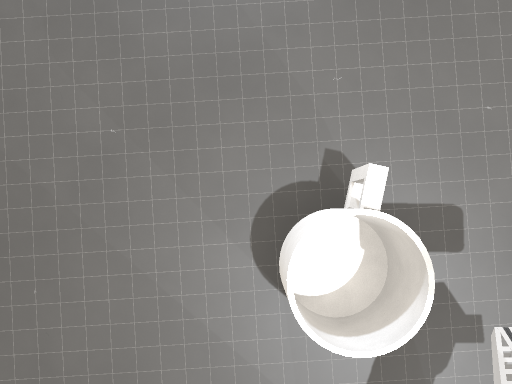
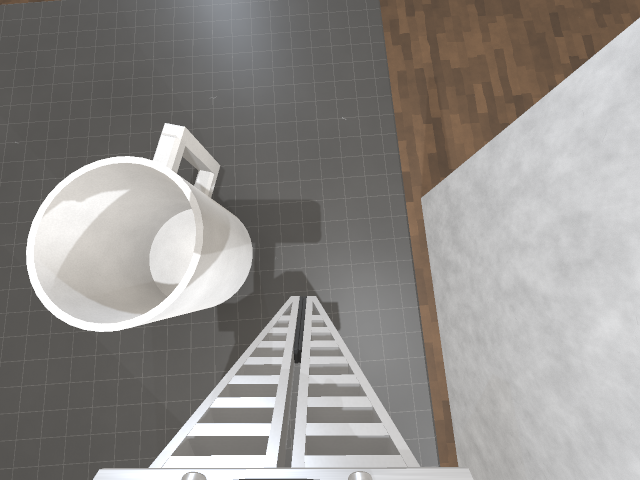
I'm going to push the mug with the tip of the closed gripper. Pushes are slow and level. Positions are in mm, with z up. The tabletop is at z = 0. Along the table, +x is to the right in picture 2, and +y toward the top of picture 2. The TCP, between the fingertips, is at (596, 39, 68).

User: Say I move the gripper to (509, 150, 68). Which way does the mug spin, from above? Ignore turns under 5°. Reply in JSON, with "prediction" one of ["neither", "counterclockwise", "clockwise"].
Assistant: {"prediction": "counterclockwise"}
